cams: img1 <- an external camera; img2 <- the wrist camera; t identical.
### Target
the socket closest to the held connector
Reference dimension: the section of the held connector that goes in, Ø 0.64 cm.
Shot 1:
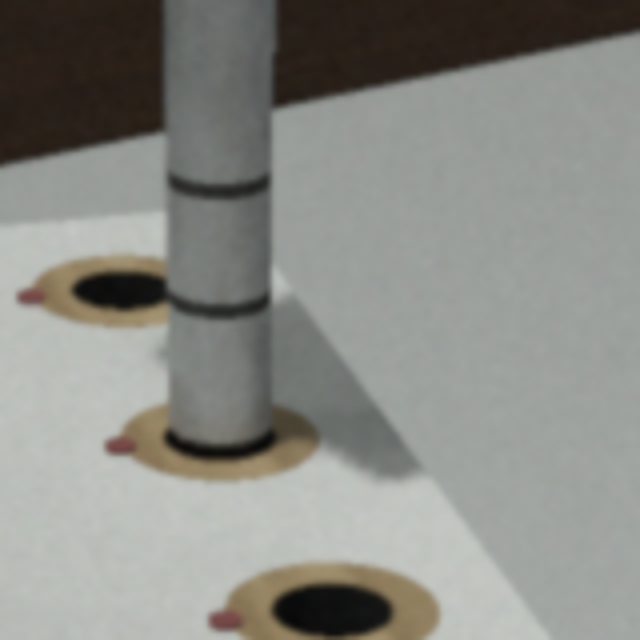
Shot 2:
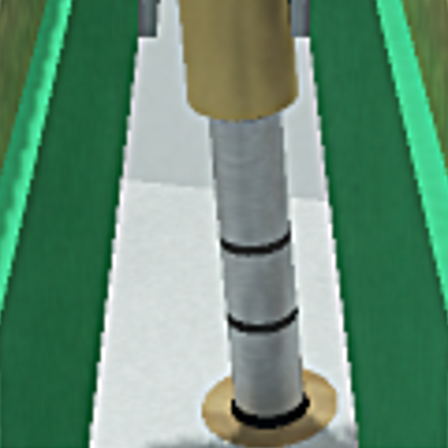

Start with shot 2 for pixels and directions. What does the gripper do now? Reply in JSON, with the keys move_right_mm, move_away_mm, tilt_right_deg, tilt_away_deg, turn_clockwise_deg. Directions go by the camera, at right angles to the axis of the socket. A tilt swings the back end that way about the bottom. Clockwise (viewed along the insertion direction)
{"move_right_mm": 0.0, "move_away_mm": 0.0, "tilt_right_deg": 0, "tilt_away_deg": 0, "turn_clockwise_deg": 0}
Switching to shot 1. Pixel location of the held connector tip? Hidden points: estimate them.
(220, 436)
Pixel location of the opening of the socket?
(219, 438)
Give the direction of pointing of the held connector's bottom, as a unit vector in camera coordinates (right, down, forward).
[-0.03, 0.83, 0.55]
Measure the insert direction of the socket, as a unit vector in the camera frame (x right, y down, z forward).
[-0.03, 0.83, 0.56]
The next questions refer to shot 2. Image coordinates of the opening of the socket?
(269, 405)
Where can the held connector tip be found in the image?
(269, 403)
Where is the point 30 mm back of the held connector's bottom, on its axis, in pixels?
(243, 95)
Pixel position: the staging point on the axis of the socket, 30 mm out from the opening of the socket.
(241, 97)
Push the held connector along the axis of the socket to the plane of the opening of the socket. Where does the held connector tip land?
(269, 405)
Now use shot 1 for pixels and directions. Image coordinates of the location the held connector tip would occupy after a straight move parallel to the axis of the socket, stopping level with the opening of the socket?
(220, 438)
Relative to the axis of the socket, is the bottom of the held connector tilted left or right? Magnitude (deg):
Right, 0.2°
